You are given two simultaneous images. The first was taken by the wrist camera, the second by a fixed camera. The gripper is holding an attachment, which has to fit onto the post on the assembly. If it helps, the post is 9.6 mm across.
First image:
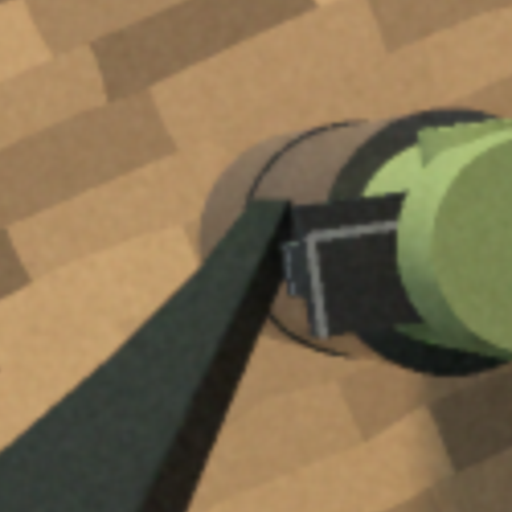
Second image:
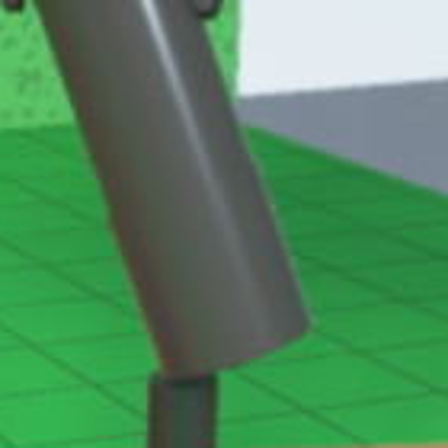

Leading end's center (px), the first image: (306, 237)
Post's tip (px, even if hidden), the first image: (386, 238)
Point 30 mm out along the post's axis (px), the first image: (332, 234)
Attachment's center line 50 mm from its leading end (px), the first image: (435, 241)
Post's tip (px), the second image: (184, 377)
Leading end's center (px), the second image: (238, 350)
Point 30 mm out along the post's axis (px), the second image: (192, 156)
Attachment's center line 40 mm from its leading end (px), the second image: (137, 64)
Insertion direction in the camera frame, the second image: [0.02, 0.94, 0.35]
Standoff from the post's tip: 4.4 mm
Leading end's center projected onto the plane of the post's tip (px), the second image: (236, 382)
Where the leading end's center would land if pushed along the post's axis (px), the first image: (315, 238)
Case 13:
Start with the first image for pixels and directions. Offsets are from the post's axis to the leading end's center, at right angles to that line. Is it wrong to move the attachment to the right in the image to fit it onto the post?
No
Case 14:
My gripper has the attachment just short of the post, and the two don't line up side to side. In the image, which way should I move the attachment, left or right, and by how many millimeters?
Right, 7.1 mm
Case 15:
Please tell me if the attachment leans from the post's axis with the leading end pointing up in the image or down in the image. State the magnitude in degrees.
Up, 1 degree
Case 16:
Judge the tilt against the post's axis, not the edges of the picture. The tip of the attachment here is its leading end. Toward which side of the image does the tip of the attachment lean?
Left
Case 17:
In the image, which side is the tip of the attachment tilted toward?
Left
